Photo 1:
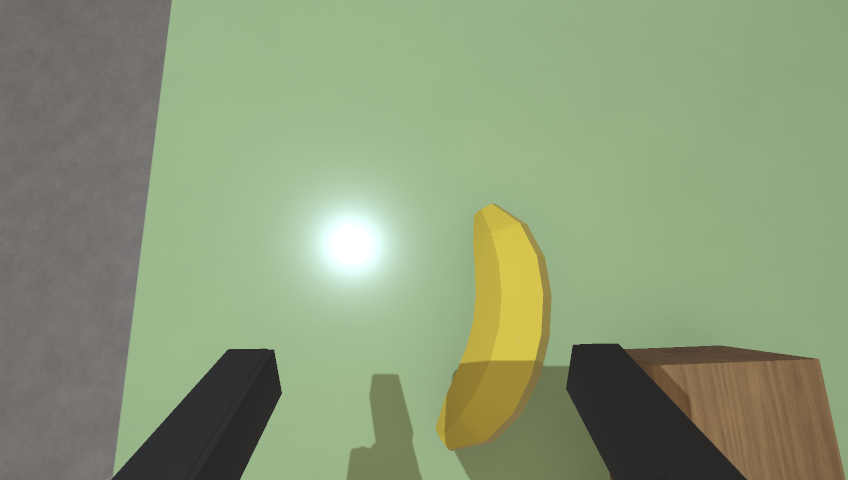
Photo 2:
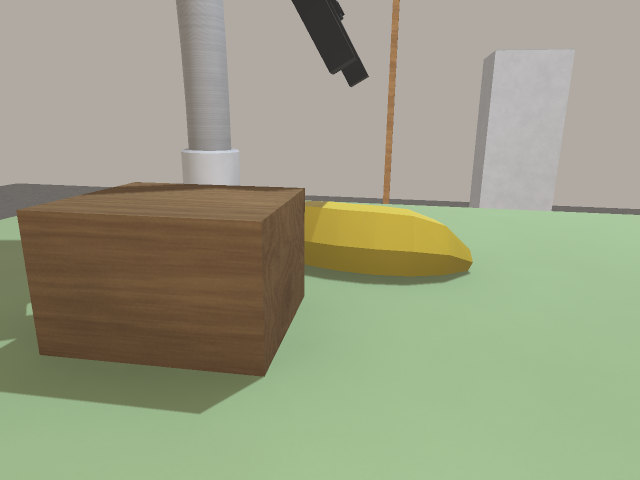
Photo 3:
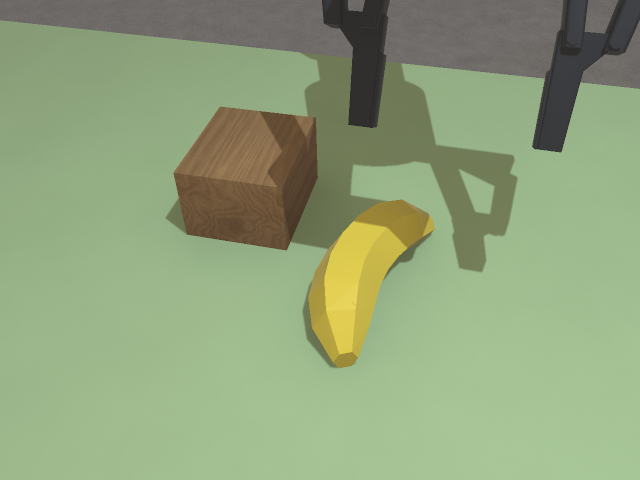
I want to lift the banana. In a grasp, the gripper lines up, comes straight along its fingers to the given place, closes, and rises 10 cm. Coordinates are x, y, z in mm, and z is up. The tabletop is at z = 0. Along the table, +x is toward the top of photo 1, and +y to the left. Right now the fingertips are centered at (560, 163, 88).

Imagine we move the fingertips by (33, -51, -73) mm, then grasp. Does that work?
Yes
